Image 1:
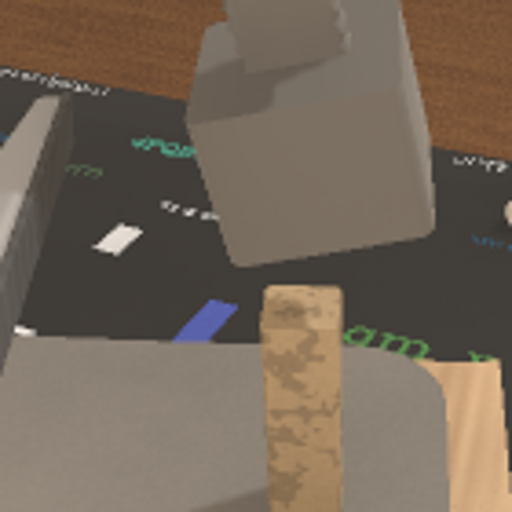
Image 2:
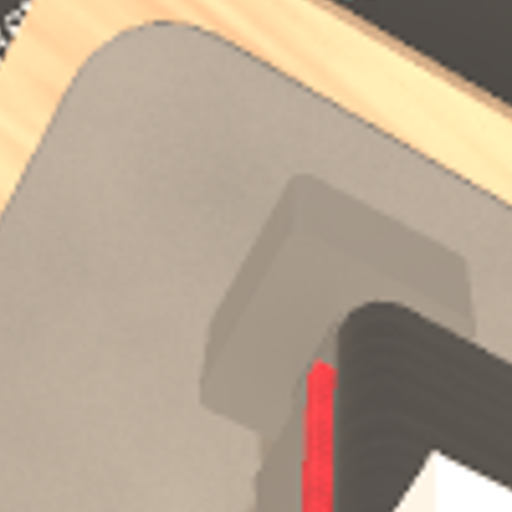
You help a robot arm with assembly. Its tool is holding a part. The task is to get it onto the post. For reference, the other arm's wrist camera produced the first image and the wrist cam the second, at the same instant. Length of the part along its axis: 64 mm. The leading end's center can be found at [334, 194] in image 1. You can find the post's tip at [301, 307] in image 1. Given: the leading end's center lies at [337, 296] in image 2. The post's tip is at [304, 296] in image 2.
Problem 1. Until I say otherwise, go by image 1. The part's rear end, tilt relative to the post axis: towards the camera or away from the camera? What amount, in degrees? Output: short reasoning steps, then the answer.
If it were straight, the part would be seen about 60° from end-on
It's seen about 57° from end-on
Its rear end leans 60 - 57 = 3° towards the camera, so its leading end points away from the camera
Answer: Towards, 3 degrees

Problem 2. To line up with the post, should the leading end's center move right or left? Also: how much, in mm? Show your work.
Leading end at [334, 194], post at [301, 307]
Gap along the axis ≈ 14.5 mm
Pushed straight on, it lands at [336, 316]
Its miss has a component of 35.2 px right
Scale that way ≈ 9.61 px/mm
Offset = 35.2 / 9.61 = 3.7 mm
Answer: Left, 3.7 mm

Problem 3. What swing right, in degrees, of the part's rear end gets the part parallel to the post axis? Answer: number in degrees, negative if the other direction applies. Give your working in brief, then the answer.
Leading end at [334, 194]
20 mm back along its center line: [286, 17]
If it were straight, that would be at [331, 5]
The difference has a component of 45.2 px left
At about 10.94 px/mm, that's 45.2 / 10.94 = 4.1 mm
Its rear end leans asin(4.1 / 20) = 12° that way, so its leading end points right
Answer: 12

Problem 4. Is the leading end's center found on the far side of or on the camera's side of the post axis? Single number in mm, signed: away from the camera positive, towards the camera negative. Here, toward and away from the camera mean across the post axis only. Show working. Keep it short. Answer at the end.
Leading end at [334, 194], post at [301, 307]
Gap along the axis ≈ 14.5 mm
Pushed straight on, it lands at [336, 316]
Its miss has a component of 9.6 px towards the camera
Scale that way ≈ 5.45 px/mm
Offset = 9.6 / 5.45 = 1.8 mm
Answer: -1.8
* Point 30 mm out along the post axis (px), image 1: [292, 44]
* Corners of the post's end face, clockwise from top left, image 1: [266, 285], [341, 286], [338, 330], [259, 328]
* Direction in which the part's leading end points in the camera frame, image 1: [0.24, 0.87, 0.44]
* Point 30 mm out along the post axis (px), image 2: [306, 353]
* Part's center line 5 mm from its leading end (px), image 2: [337, 316]
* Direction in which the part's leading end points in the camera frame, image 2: [-0.02, -0.49, 0.87]
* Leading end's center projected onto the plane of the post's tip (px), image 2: [334, 272]
